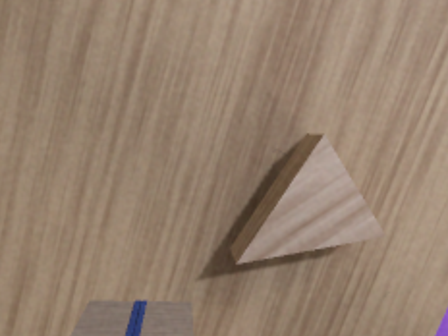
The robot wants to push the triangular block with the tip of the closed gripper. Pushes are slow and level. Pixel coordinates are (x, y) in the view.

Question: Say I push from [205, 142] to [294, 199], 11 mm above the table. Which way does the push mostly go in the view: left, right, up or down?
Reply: right

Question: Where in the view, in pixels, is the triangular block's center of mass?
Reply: [306, 207]

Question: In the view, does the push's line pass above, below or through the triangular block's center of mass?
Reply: Through it

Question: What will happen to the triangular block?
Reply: It slides along with almost no turn.
